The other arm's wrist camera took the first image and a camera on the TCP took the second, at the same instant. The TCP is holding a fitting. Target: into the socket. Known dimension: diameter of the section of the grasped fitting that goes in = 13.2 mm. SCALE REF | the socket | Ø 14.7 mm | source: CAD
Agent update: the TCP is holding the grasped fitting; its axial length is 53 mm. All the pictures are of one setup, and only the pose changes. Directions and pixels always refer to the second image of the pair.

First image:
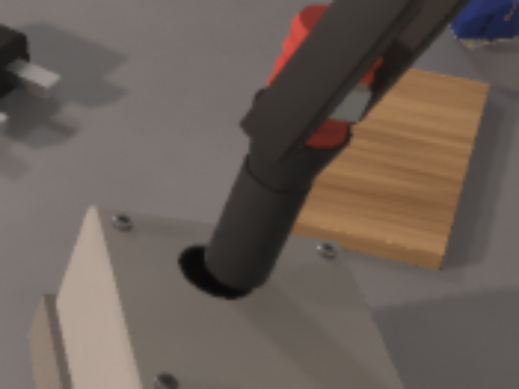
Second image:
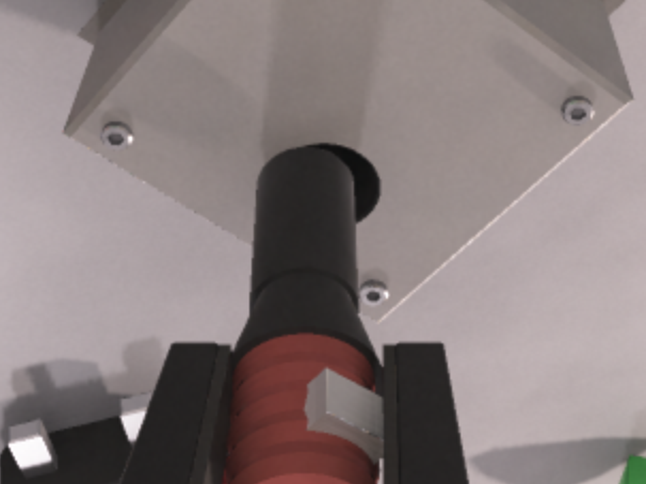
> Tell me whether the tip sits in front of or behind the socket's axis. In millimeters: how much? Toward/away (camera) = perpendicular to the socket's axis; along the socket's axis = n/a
In front, 2.0 mm
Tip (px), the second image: (305, 183)
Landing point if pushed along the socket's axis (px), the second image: (306, 175)

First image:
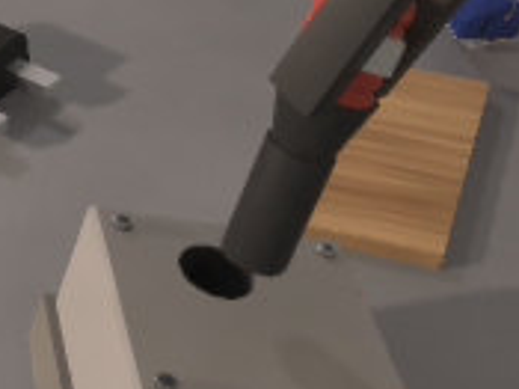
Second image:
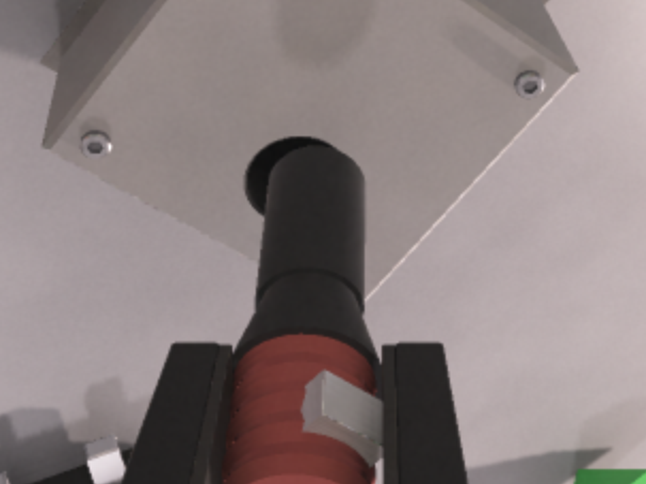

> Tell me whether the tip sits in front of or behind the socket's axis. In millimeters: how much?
In front, 6.1 mm
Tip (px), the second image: (317, 182)
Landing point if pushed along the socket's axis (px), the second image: (312, 143)

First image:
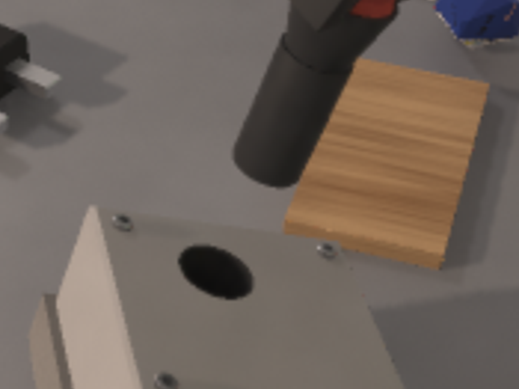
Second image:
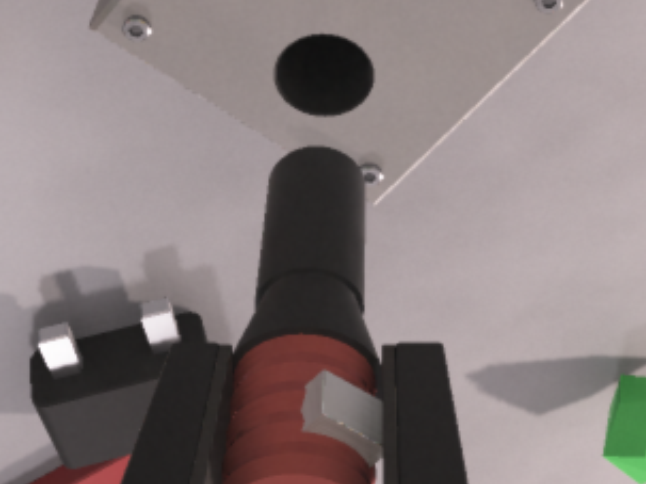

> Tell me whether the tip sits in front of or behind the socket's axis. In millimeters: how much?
0.0 mm
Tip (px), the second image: (317, 182)
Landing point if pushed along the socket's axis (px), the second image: (324, 76)
